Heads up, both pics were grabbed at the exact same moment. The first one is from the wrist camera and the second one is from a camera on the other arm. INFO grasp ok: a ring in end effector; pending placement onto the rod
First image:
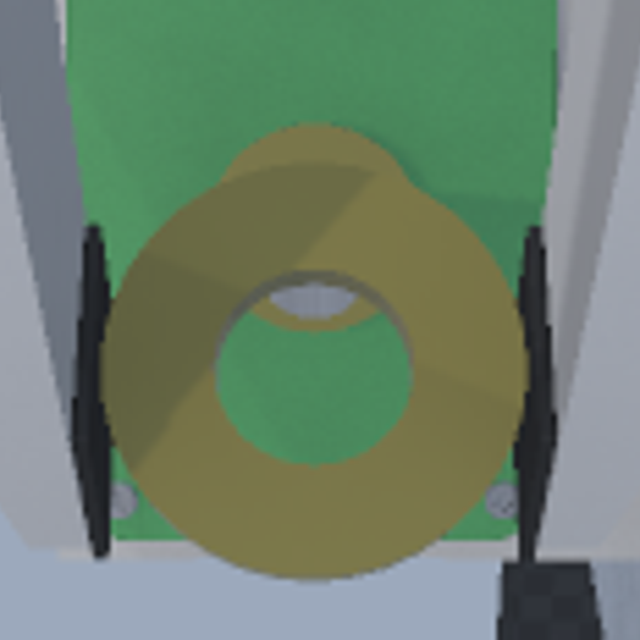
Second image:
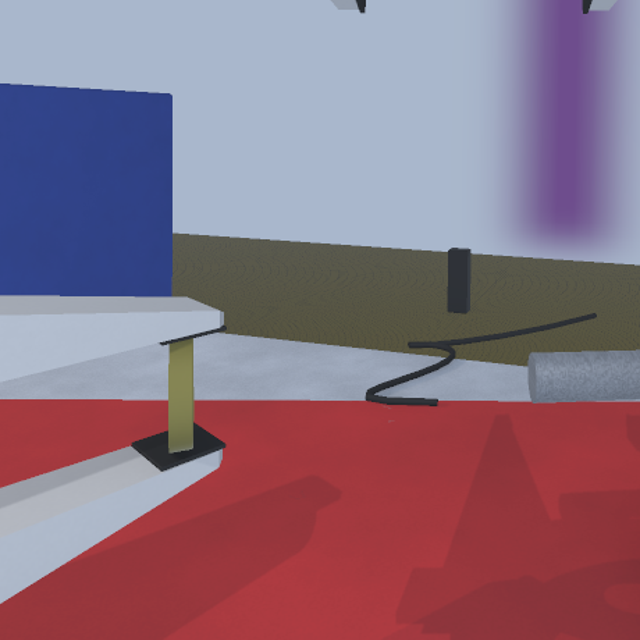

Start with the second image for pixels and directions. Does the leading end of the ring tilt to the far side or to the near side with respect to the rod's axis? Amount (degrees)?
Far side, 16°
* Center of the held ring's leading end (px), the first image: (313, 378)
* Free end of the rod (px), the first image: (314, 262)
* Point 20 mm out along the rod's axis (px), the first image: (314, 281)
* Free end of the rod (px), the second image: (532, 377)
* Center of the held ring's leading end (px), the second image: (193, 386)
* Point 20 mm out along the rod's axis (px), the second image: (446, 380)
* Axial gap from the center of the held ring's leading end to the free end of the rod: 75.5 mm
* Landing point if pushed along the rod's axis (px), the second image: (531, 376)
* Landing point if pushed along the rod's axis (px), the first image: (314, 270)
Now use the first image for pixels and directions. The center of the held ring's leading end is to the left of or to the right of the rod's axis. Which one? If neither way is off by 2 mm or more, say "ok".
ok
